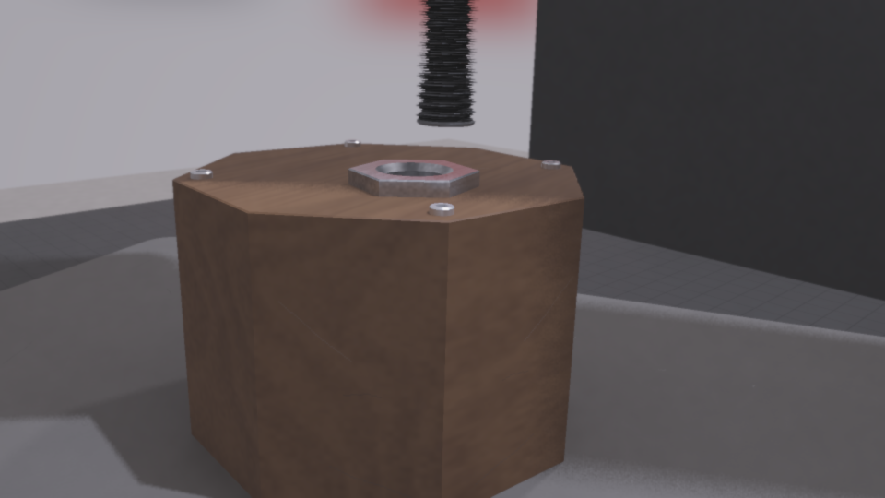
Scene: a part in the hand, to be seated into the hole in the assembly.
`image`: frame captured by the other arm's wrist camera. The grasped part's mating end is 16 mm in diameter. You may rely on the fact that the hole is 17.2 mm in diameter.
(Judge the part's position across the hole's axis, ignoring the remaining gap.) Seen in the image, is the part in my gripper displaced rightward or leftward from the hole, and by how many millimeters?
Rightward, 8 mm
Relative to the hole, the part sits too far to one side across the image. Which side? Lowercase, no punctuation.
right
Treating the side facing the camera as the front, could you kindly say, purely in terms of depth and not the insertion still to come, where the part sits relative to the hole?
In front of it
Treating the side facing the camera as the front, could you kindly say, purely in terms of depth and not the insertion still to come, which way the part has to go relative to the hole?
Toward the back
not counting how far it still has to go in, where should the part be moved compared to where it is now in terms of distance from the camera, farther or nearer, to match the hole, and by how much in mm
farther, 3 mm
